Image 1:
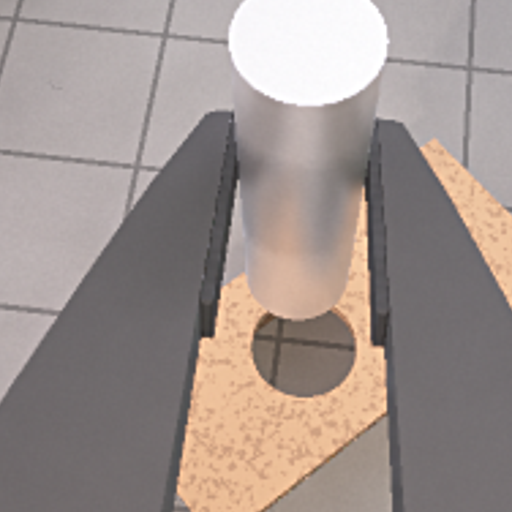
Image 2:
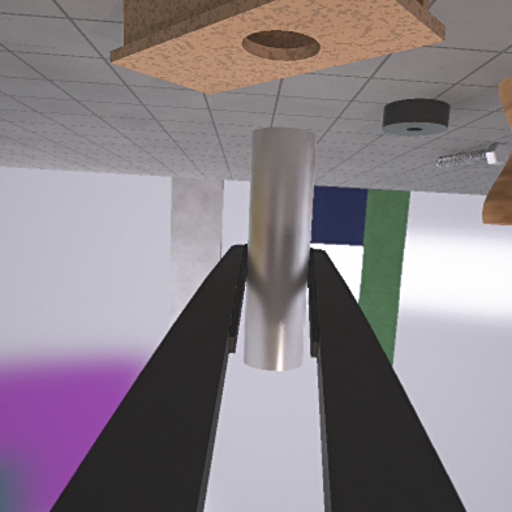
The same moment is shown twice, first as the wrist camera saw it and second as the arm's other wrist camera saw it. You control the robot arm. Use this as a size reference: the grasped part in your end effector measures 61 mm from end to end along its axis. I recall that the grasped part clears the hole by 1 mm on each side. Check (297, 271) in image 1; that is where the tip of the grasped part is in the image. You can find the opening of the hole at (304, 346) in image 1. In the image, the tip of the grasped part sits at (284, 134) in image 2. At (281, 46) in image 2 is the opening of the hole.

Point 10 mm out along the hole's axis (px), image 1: (305, 326)
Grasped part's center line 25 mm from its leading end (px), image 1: (300, 198)
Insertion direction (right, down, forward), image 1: [-0.02, 0.42, 0.91]
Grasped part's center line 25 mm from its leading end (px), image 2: (279, 232)
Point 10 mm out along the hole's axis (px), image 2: (278, 91)
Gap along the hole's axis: 18.5 mm
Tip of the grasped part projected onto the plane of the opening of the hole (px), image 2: (288, 56)
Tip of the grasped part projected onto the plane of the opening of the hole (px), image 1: (294, 313)
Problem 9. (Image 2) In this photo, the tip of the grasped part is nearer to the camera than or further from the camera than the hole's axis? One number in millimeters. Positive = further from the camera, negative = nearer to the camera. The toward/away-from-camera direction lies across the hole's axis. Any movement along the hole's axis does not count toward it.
6.1
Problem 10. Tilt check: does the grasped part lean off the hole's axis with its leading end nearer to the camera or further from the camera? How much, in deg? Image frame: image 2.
0°
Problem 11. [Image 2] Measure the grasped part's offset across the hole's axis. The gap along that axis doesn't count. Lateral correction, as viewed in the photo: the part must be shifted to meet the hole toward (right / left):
Left
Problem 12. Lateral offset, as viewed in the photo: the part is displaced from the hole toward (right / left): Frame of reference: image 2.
Right
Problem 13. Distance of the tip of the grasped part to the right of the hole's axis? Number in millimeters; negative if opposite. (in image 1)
-2.0
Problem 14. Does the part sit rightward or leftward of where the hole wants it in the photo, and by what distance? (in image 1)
Leftward, 2.0 mm
